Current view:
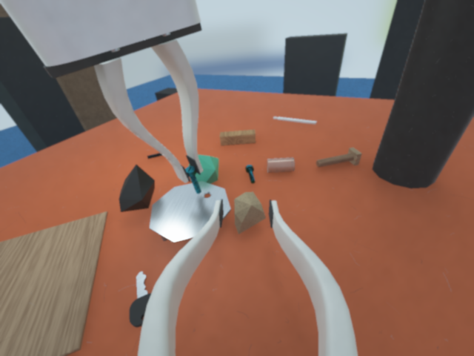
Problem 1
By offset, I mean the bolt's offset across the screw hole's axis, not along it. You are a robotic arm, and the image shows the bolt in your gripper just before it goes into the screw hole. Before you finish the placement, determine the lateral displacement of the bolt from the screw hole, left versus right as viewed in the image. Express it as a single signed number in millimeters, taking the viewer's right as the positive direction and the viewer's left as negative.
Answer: -7.9 mm

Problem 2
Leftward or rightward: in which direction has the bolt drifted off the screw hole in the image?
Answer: Leftward

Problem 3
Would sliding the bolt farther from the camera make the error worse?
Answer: Yes

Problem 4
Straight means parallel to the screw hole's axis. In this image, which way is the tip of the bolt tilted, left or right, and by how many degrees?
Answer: Right, 6 degrees

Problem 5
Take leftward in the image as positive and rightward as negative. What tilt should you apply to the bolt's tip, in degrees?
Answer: 6°

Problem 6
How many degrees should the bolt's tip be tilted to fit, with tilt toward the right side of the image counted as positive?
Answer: -6°
